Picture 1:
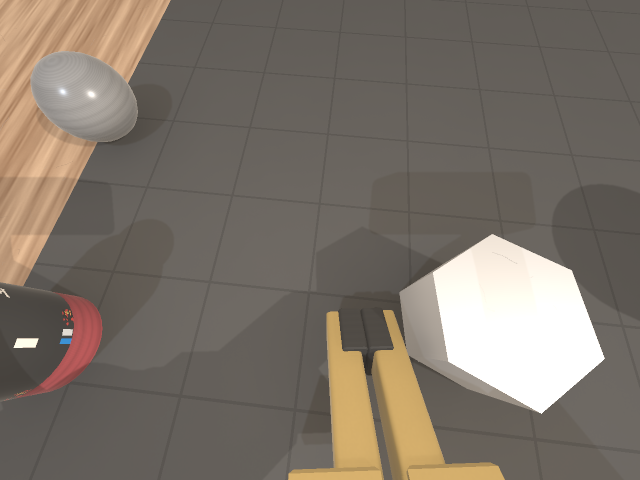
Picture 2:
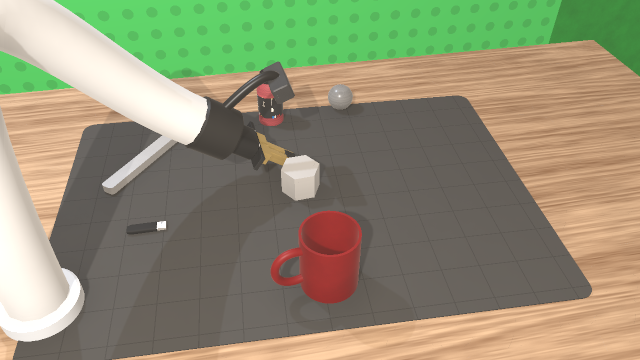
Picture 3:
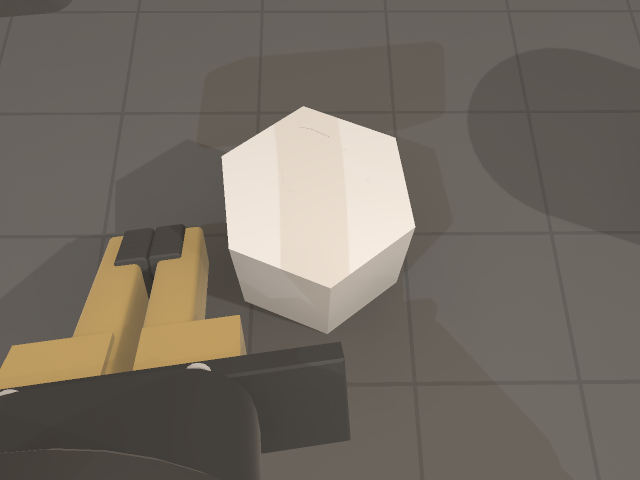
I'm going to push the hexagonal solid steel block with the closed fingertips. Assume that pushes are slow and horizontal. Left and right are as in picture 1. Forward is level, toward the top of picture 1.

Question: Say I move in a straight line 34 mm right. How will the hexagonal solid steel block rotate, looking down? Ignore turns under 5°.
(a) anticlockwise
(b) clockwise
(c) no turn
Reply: c

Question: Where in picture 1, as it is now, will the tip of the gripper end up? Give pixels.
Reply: (441, 320)

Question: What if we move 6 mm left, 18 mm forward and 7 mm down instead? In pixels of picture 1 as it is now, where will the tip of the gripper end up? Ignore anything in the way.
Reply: (341, 282)
